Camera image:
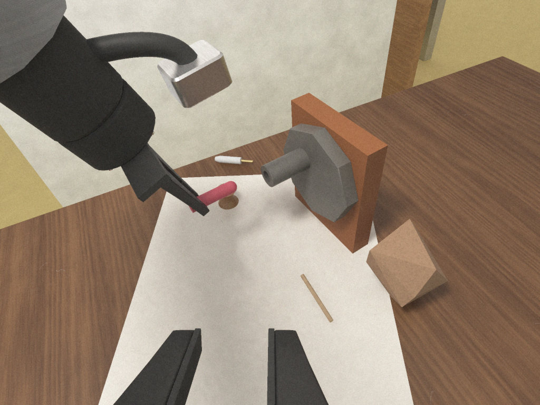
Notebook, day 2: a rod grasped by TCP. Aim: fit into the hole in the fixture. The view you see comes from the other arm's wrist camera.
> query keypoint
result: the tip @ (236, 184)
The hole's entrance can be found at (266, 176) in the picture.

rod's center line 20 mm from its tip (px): (217, 193)
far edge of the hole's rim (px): (264, 177)
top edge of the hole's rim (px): (264, 170)
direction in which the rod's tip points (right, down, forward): [0.84, -0.44, 0.32]
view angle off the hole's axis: 70.2°
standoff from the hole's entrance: 28.7 mm
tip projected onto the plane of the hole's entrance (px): (261, 172)

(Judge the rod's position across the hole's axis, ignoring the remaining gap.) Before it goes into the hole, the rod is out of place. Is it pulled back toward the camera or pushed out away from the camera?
Pushed out

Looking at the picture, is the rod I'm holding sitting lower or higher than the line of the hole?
higher

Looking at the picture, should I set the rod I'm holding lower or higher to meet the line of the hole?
lower
